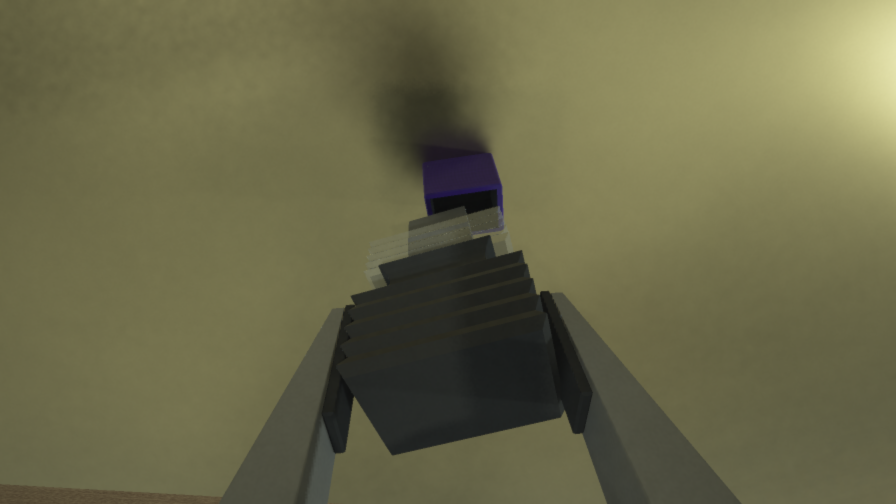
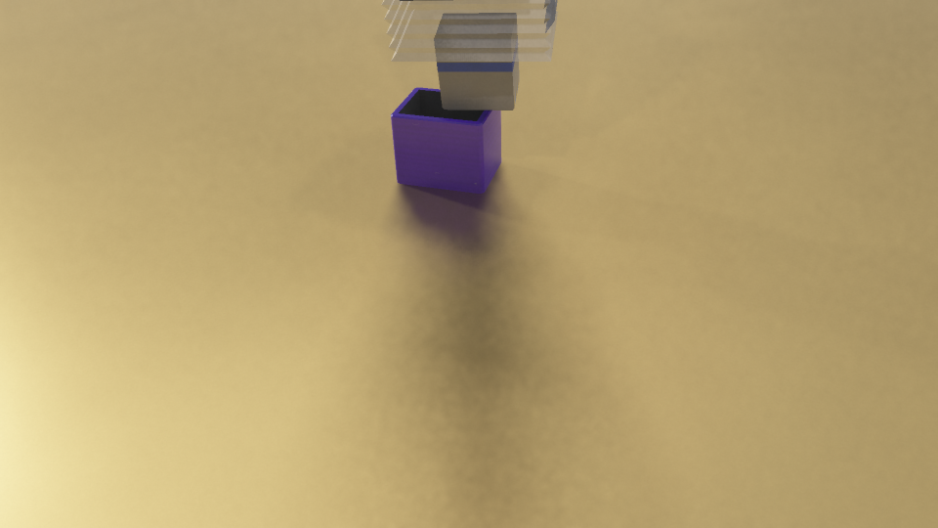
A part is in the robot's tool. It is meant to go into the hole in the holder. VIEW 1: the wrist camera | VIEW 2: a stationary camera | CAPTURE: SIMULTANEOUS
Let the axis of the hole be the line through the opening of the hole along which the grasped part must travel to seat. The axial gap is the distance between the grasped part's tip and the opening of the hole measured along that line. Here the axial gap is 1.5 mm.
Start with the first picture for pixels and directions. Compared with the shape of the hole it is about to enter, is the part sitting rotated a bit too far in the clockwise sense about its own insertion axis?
No

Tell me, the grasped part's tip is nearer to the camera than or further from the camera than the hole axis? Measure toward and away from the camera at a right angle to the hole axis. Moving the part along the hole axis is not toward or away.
Further

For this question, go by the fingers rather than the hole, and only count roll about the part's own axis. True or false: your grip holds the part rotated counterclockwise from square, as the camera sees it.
True

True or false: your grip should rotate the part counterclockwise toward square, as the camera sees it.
False

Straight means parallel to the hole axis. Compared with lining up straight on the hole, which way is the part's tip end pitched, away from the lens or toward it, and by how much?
Away from the lens, 9°

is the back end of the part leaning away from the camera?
no

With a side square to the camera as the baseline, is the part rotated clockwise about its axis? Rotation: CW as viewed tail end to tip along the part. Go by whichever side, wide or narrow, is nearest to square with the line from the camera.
No

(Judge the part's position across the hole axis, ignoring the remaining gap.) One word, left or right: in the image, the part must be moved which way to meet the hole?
right

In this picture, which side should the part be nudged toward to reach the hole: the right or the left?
It should be nudged toward the right.
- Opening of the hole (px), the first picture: [465, 213]
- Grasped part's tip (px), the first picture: [442, 229]
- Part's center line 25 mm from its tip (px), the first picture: [446, 268]
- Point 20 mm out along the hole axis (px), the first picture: [472, 250]
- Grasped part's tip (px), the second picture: [481, 96]
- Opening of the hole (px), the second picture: [446, 104]
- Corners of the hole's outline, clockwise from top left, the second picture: [418, 89], [493, 96], [476, 121], [397, 113]
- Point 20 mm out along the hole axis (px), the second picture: [442, 36]
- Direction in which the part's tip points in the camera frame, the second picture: [0.08, 0.71, 0.70]
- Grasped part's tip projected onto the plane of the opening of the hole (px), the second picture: [481, 101]
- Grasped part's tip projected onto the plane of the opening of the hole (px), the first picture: [441, 227]

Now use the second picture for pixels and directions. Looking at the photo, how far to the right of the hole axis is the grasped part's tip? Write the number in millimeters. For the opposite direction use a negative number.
10.3
